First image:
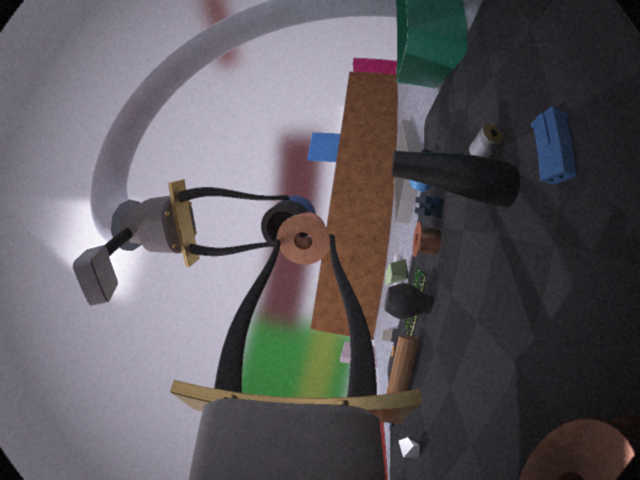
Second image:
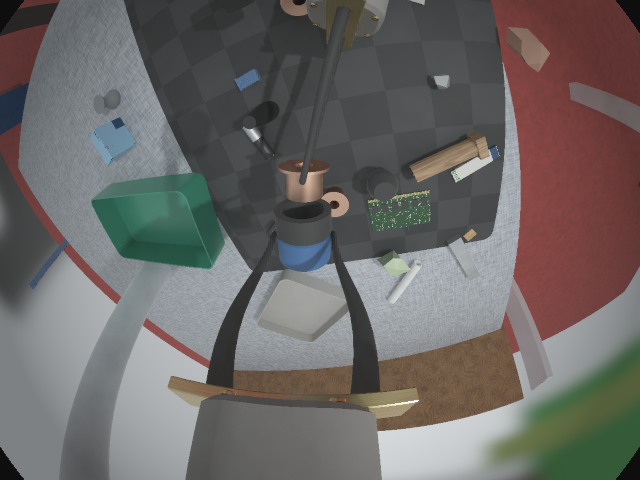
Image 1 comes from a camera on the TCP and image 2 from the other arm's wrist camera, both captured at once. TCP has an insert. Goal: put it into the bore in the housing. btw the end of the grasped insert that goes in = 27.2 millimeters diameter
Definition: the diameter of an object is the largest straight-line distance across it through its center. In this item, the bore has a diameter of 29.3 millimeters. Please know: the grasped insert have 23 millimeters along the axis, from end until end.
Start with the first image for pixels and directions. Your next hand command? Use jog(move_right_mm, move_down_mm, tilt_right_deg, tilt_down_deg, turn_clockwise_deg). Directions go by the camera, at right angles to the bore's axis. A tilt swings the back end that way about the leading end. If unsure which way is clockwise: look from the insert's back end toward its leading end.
jog(-20.3, 1.0, -2, -1, 0)
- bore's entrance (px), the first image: (283, 229)
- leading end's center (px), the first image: (308, 229)
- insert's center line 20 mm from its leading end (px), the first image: (303, 239)
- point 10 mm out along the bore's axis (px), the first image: (279, 233)
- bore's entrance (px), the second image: (302, 208)
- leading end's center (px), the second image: (304, 194)
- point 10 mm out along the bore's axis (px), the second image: (302, 194)
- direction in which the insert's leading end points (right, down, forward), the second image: [-0.02, 0.83, 0.55]
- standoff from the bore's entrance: 0.7 mm
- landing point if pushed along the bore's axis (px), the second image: (304, 195)
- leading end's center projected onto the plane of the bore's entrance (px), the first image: (308, 228)
